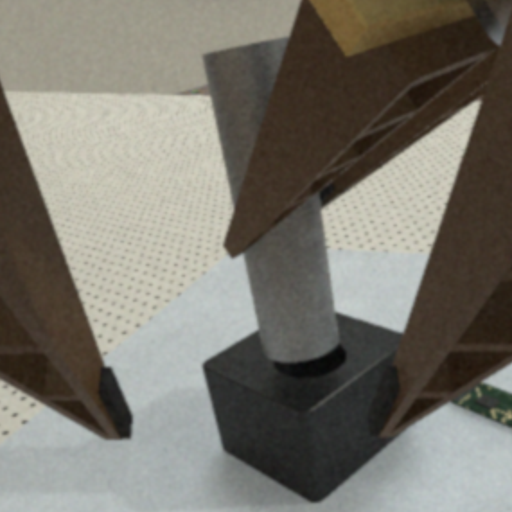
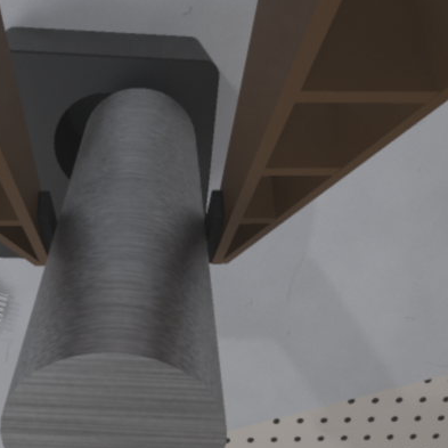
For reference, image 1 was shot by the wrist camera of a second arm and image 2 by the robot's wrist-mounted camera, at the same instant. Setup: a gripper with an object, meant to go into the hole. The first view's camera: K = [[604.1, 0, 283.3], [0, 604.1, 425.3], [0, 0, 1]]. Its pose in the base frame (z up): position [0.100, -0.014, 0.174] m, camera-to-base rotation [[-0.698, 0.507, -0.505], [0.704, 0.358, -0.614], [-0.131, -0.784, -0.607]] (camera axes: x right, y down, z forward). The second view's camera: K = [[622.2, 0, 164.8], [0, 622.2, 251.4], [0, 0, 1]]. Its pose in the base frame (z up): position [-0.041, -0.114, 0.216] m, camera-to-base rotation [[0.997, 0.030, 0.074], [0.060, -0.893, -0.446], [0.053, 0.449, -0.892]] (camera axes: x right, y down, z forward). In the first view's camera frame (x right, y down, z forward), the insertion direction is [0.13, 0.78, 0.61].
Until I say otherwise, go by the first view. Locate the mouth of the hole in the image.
(310, 357)
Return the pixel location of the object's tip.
(300, 344)
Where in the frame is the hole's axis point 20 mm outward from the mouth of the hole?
(304, 313)
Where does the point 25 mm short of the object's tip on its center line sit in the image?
(290, 281)
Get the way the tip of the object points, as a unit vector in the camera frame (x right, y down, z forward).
[0.17, 0.84, 0.52]
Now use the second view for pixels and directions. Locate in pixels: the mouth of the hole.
(107, 146)
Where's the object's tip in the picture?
(139, 142)
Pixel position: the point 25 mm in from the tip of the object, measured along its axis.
(136, 185)
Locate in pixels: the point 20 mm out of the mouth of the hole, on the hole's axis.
(105, 169)
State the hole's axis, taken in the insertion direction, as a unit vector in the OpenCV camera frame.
[-0.05, -0.45, 0.89]
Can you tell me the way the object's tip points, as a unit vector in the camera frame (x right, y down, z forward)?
[0.00, -0.54, 0.84]
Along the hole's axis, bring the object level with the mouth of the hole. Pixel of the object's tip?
(139, 130)
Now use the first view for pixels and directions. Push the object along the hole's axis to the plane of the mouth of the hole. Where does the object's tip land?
(304, 371)
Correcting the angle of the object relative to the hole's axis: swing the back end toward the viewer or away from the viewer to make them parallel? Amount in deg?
6° toward
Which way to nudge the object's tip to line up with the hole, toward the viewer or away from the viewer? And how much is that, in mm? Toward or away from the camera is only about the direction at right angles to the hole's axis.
9.6 mm away
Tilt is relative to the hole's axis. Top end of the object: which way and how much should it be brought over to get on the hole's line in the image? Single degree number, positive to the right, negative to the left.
2°
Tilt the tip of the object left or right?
Left
